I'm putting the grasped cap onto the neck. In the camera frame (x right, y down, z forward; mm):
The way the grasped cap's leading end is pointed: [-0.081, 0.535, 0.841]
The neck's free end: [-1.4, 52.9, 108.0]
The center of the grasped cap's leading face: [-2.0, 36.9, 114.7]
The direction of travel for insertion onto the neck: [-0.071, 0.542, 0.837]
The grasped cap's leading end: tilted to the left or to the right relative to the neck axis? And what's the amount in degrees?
Left, 0.5°
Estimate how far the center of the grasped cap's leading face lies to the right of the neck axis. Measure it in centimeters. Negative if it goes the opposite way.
-0.1
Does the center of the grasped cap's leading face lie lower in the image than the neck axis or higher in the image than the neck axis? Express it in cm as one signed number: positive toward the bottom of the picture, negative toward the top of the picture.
-1.7
